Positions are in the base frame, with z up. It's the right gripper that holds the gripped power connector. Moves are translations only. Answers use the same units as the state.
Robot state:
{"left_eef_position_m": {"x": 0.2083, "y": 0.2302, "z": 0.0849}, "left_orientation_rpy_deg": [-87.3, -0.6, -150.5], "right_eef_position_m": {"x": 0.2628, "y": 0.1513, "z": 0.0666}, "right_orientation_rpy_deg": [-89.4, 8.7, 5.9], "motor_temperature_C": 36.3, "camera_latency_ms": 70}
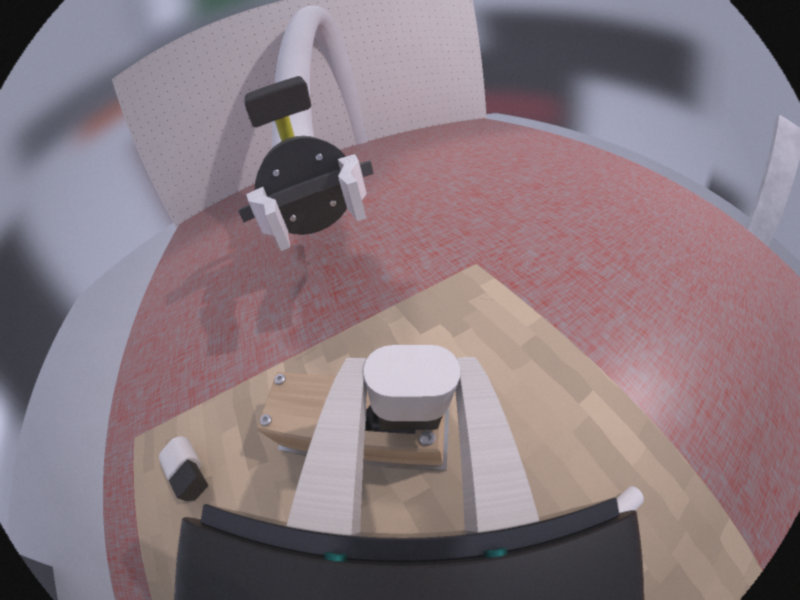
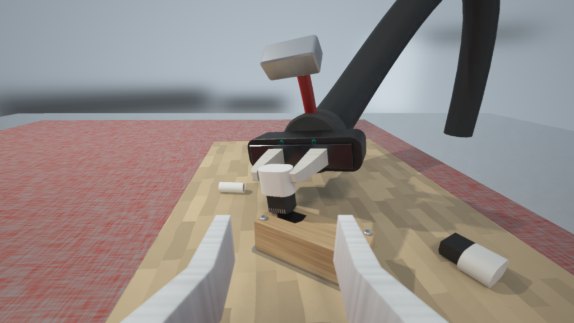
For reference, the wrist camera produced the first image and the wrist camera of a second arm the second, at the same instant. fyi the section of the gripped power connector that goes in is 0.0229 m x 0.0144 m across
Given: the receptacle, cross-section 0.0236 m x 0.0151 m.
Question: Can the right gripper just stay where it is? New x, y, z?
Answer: {"x": 0.2628, "y": 0.1513, "z": 0.0666}
